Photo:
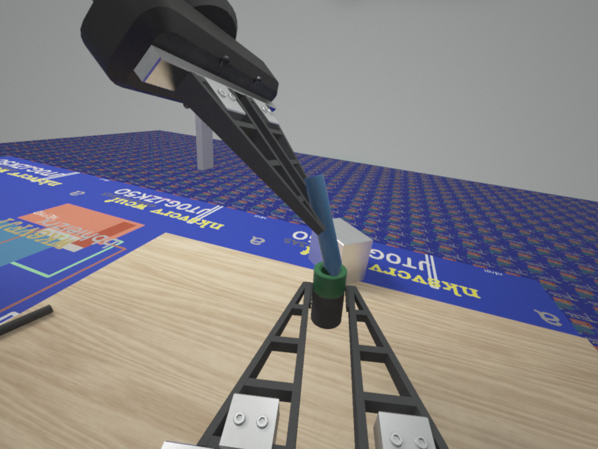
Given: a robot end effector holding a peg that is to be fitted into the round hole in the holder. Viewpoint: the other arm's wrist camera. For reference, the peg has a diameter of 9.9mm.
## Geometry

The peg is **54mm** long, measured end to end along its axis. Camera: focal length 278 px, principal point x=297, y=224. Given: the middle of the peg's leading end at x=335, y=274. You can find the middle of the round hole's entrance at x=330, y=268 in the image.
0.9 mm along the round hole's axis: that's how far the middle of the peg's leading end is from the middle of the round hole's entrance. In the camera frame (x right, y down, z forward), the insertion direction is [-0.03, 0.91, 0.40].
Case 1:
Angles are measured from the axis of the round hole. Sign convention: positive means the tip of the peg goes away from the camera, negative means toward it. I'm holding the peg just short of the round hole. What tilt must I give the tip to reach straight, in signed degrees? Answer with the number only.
12
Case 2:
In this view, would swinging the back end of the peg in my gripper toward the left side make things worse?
Yes
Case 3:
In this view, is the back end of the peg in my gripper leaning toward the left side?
Yes
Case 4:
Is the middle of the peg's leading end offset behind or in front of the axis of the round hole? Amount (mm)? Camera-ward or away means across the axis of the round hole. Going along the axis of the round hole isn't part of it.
6.5 mm in front
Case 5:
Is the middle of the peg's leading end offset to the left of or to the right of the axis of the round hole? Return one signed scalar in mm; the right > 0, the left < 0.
2.8
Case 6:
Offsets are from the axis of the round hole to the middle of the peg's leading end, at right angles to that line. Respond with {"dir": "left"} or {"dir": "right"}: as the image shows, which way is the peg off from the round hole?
{"dir": "right"}
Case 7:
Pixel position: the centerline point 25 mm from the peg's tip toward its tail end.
x=325, y=230
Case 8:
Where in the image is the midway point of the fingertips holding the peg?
x=325, y=228
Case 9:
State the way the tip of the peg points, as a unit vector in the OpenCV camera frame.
[0.22, 0.96, 0.16]
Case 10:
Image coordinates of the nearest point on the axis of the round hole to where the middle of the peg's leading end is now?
x=330, y=267
